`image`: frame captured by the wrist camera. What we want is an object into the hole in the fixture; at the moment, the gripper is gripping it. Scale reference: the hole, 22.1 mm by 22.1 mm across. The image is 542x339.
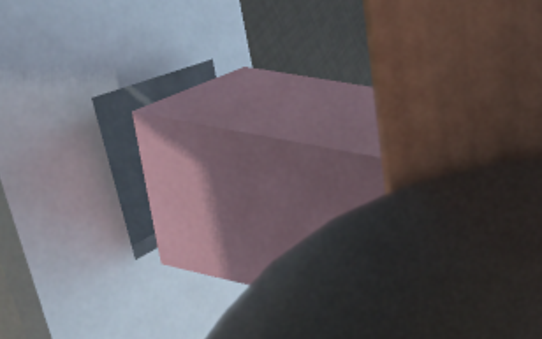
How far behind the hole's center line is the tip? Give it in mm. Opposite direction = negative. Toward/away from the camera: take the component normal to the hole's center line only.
0.9

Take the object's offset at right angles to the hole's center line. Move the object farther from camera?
No

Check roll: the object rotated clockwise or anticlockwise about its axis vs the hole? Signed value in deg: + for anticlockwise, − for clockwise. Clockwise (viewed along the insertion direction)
2

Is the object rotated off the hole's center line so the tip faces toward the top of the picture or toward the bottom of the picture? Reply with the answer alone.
up

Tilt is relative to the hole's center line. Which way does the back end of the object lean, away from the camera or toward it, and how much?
Away from the camera, 2 degrees.

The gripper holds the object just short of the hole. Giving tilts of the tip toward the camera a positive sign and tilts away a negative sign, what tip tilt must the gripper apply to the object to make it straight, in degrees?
-2°

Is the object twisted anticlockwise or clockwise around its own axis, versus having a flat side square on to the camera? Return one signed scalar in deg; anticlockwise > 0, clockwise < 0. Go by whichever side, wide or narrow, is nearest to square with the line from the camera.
28
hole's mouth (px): (175, 155)
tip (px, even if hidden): (199, 160)
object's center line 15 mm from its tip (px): (292, 179)
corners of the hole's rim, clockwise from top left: (91, 97), (212, 58), (242, 200), (135, 260)
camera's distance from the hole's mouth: 13.4 cm
